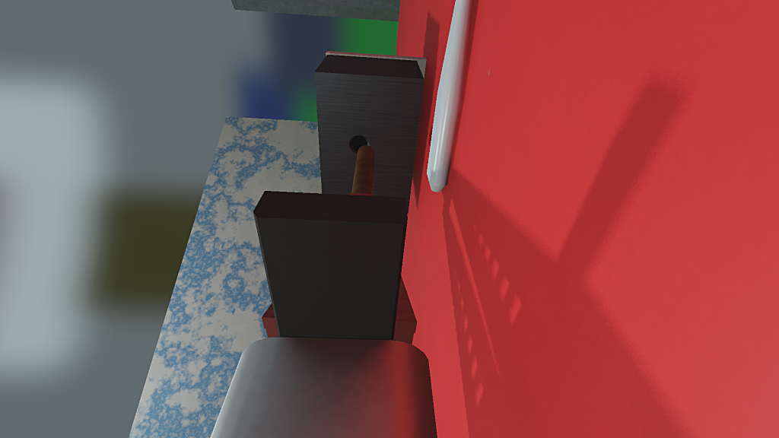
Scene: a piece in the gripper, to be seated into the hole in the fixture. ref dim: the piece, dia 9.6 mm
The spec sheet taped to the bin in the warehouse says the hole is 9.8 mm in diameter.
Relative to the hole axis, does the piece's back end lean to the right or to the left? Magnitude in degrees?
0°
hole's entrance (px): (359, 144)
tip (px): (366, 153)
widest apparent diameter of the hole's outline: 17 px
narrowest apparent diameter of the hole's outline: 16 px
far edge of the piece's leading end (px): (365, 161)
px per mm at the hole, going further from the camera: 1.6
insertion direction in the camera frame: [-0.01, -0.58, 0.81]
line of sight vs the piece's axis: 25°
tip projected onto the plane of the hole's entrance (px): (367, 145)
